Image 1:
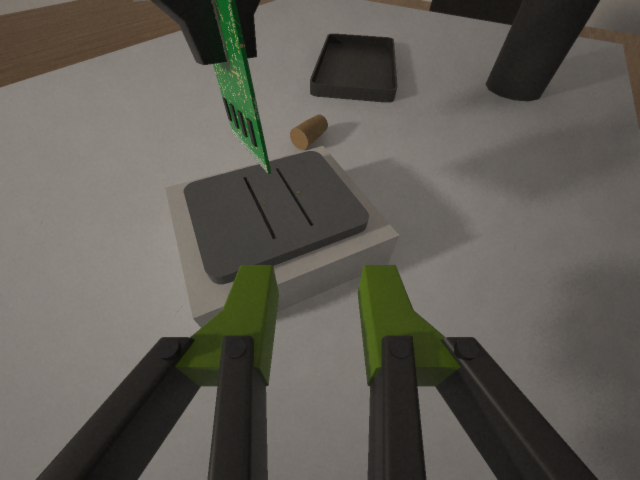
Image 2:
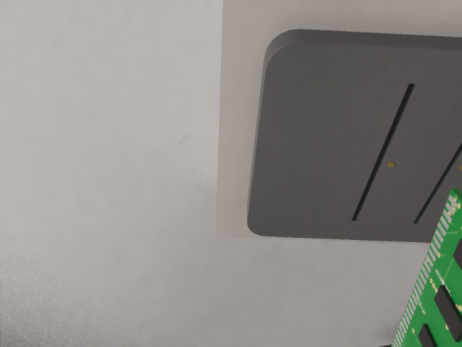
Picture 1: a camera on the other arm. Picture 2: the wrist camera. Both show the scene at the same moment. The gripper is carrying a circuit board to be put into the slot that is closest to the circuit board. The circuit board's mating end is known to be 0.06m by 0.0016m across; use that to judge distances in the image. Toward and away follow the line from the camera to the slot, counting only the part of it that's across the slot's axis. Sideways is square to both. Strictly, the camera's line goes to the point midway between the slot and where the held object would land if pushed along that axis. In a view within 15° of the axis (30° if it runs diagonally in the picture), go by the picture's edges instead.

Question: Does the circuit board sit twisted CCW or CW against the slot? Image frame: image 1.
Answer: It sits twisted 3° CCW.
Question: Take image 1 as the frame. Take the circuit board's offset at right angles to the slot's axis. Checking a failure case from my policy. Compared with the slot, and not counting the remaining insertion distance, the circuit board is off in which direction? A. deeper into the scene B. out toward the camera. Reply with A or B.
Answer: B
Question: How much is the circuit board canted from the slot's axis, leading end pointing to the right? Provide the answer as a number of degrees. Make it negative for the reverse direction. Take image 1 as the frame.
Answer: 2
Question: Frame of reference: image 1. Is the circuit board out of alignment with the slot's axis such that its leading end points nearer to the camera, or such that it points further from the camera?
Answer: nearer
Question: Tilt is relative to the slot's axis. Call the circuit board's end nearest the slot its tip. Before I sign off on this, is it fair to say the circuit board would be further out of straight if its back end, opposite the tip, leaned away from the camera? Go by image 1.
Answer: Yes
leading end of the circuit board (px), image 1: [249, 150]
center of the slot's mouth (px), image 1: [258, 205]
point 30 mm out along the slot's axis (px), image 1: [249, 166]
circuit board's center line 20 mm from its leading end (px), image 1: [238, 109]
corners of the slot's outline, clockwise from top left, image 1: [243, 177], [246, 177], [276, 237], [272, 239]
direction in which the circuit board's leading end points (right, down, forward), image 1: [0.07, 0.74, 0.66]
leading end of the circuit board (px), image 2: [418, 281]
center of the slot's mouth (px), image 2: [378, 163]
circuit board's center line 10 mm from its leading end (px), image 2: [434, 314]
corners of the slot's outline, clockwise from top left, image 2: [408, 84], [416, 84], [357, 220], [351, 220]
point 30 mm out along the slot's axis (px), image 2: [406, 239]
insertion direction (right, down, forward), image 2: [0.01, -0.71, 0.71]
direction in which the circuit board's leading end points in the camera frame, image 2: [0.01, -0.56, 0.83]
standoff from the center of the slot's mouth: 41.3 mm
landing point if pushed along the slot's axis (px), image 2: [378, 170]
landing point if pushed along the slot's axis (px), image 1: [261, 207]
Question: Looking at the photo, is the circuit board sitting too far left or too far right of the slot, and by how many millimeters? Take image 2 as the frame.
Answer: Too far left, 0.7 mm
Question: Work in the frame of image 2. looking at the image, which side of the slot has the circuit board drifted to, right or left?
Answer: left
